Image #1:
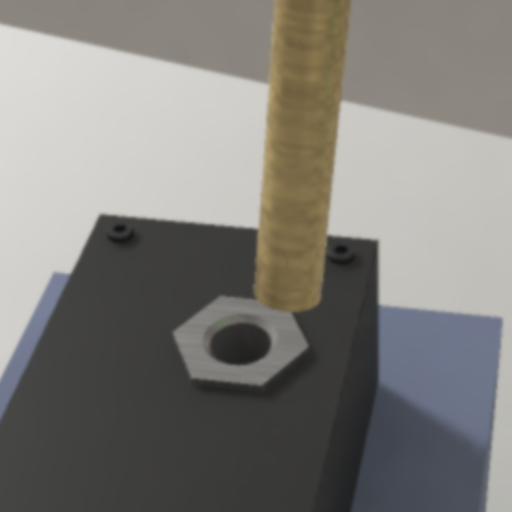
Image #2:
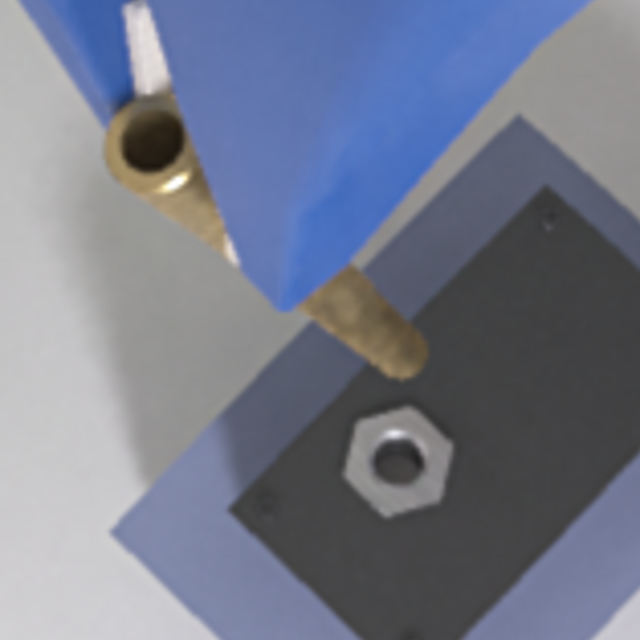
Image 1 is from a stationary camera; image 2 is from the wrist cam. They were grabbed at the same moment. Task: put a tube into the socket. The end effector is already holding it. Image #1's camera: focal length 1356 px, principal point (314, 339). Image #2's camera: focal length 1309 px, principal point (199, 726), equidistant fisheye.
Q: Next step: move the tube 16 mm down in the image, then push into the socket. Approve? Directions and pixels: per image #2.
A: Not yet. Tilt the tube's tail end 11 degrees right and 4 degrees up in the image, pivoting on its tip. Then make that move, and guide it straight in.
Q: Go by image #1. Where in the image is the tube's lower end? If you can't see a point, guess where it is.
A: (287, 293)
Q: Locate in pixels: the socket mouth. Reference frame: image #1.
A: (240, 339)
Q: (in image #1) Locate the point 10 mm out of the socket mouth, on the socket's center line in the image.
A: (235, 290)
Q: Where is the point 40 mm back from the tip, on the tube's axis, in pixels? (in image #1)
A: (312, 10)
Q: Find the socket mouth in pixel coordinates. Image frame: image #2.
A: (398, 460)
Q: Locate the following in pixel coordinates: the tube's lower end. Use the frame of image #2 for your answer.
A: (401, 352)
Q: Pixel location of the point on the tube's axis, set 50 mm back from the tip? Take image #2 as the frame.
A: (340, 298)
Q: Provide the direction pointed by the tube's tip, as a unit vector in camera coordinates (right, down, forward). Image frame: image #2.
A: [0.32, -0.12, 0.94]
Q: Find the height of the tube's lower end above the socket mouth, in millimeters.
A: 21 mm
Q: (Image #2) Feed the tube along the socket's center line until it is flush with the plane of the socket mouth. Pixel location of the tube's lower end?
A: (399, 378)
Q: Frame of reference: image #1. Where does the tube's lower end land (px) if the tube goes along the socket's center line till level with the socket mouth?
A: (293, 401)
